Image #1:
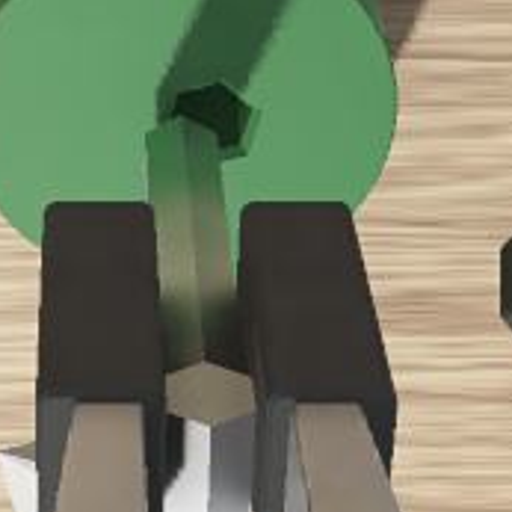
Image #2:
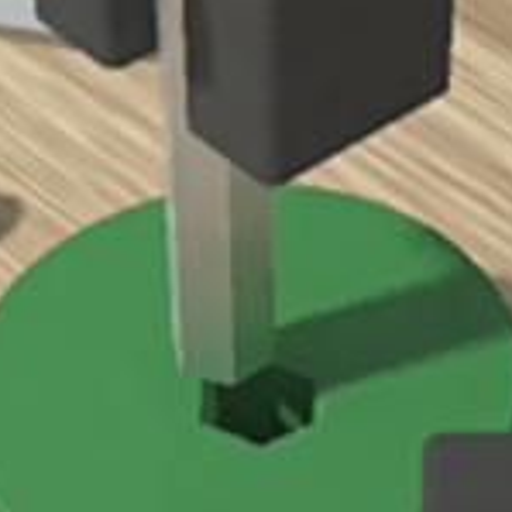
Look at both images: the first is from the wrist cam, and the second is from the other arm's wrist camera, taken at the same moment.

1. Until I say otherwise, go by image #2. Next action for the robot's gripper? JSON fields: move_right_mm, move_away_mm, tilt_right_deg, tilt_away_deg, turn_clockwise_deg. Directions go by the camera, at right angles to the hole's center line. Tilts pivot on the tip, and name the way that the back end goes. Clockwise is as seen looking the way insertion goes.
{"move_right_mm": 3.0, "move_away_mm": -2.2, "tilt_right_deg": -4, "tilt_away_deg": -2, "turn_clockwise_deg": 13}
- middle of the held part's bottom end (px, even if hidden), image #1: x=179, y=148
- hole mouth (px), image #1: x=209, y=124
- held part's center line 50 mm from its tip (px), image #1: x=205, y=425
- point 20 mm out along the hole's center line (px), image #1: x=219, y=227
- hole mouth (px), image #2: x=263, y=395
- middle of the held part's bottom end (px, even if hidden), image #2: x=224, y=352
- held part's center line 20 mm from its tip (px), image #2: x=218, y=175
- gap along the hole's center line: 4 mm
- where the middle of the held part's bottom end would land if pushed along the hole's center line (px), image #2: x=227, y=380
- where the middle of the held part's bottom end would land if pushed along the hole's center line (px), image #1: x=178, y=132
